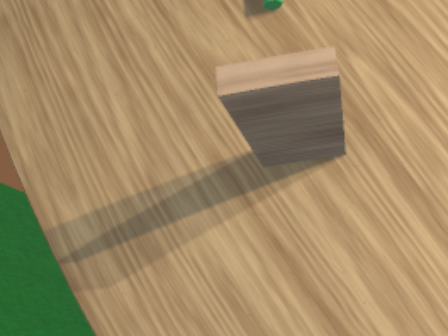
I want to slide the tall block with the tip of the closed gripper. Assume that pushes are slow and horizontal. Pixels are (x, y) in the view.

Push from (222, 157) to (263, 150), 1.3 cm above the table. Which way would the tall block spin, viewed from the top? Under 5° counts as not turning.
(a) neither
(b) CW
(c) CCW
a

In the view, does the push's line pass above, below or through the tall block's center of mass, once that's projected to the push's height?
Through it

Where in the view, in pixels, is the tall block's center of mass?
(292, 118)
